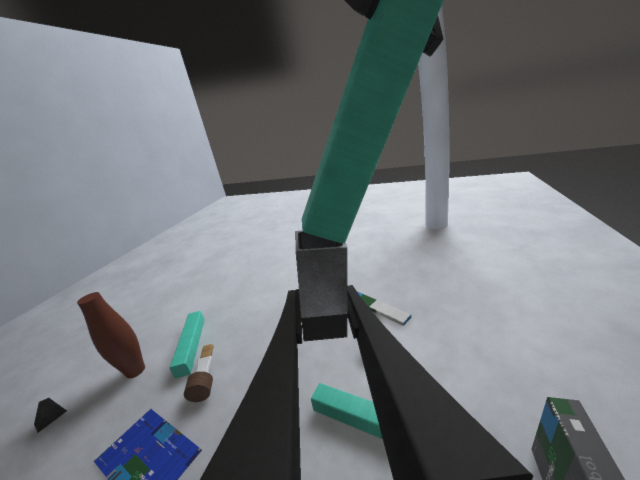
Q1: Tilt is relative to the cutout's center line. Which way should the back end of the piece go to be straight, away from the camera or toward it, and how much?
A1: Toward the camera, 3.4 degrees.

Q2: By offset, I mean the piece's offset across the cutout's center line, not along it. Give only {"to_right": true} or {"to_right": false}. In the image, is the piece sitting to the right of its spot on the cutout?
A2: {"to_right": true}

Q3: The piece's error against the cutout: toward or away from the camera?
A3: Toward

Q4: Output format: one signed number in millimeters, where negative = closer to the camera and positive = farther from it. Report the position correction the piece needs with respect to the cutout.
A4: 2.1

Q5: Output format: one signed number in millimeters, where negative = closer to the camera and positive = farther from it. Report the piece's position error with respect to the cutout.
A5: -2.1

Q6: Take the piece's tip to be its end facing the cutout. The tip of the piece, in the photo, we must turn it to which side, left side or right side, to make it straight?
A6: right
